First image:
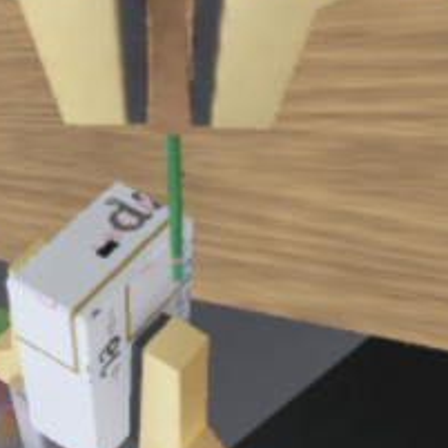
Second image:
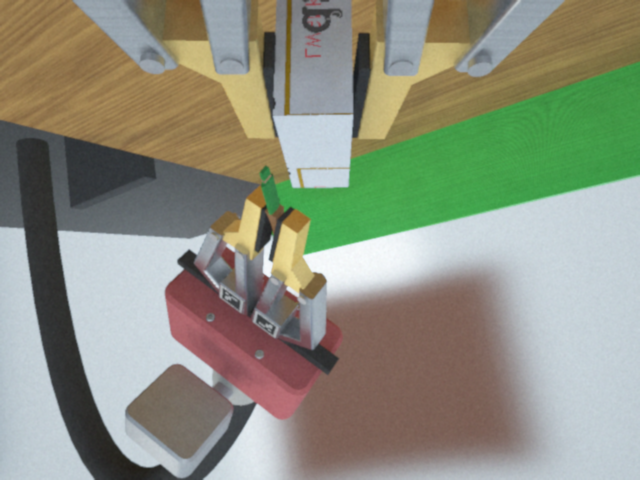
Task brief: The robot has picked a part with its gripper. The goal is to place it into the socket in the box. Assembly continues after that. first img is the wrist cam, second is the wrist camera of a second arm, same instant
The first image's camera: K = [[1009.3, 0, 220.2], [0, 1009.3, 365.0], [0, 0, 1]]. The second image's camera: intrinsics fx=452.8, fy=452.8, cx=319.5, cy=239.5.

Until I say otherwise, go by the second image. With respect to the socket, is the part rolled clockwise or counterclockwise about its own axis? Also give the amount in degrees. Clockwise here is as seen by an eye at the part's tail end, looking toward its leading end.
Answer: 35 degrees counterclockwise
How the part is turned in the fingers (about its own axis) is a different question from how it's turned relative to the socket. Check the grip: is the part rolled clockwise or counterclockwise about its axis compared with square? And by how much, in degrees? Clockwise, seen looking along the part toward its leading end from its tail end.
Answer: 0 degrees
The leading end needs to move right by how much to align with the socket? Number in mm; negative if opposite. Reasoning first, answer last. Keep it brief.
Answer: Leading end at x=264, y=169, socket at x=317, y=141
Gap along the axis ≈ 9.4 mm
Pushed straight in, it lands at x=259, y=157
Its miss has a component of 60.2 px left
Scale that way ≈ 3.33 px/mm
Offset = 60.2 / 3.33 = 18.1 mm
Final answer: 18.1
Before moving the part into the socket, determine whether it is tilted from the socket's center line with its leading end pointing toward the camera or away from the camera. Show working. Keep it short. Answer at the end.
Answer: Leading end at x=264, y=169
30 mm back along its center line: x=274, y=207
If it were straight, that would be at x=276, y=199
The difference has a component of 6.9 px toward the camera
At about 2.47 px/mm, that's 6.9 / 2.47 = 2.8 mm
Its tail end leans asin(2.8 / 30) = 5° that way, so its leading end points away from the camera
Final answer: Away
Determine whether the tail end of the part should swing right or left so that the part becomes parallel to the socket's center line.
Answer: Right
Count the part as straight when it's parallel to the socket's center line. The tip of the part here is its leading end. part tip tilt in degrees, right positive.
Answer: 3
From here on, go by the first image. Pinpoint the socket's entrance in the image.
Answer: x=107, y=248
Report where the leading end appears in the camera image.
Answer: x=177, y=273
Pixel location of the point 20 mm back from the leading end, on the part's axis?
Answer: x=174, y=183
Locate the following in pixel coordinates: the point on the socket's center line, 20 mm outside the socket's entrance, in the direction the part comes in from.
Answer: x=102, y=155
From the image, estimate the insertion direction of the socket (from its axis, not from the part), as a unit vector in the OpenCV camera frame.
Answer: [-0.05, 0.61, 0.79]
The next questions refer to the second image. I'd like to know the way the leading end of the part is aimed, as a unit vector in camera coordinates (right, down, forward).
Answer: [-0.01, -0.33, -0.94]
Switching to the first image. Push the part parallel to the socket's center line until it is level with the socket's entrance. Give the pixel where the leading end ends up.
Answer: x=176, y=314
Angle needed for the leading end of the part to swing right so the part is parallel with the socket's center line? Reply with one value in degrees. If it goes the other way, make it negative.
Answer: -2
